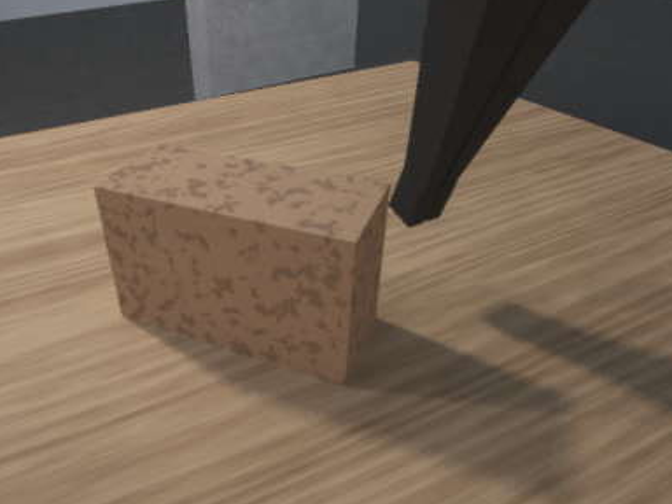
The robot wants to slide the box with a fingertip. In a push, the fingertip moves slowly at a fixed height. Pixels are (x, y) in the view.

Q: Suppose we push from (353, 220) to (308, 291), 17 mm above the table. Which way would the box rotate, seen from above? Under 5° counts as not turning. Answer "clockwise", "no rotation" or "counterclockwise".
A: clockwise
